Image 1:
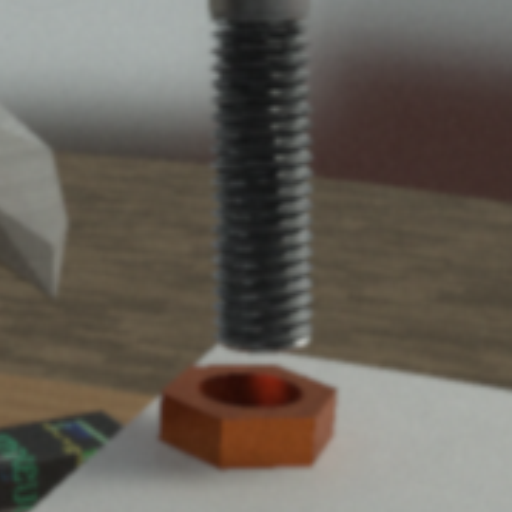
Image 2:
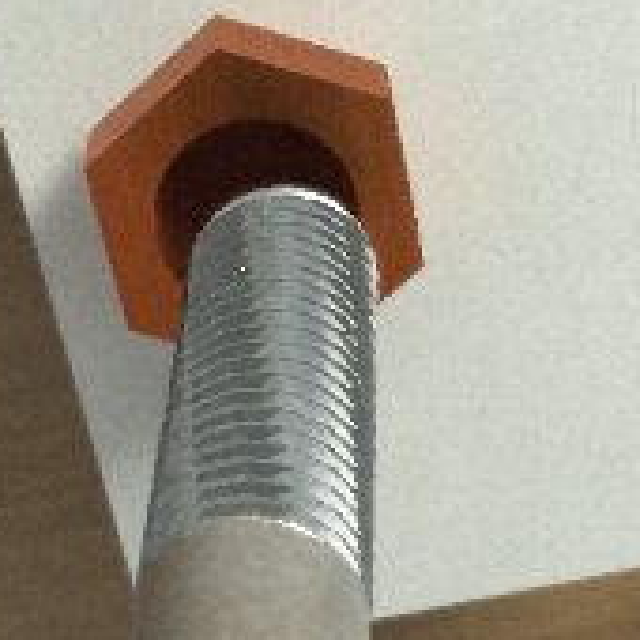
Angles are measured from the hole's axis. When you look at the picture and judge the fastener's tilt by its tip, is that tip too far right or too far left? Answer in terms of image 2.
The tip is too far right.
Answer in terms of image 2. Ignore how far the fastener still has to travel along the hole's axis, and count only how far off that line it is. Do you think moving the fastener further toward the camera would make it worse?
No
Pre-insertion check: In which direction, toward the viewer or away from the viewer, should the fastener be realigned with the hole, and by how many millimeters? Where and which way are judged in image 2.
Toward the viewer, 1.0 mm
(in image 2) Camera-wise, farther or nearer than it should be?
Farther
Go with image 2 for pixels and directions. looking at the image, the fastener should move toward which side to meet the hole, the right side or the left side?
the left side
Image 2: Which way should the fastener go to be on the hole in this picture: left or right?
left
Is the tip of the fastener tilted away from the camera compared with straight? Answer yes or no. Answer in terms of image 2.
no
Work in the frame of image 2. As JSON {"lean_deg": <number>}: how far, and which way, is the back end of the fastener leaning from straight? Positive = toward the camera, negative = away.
{"lean_deg": -2}
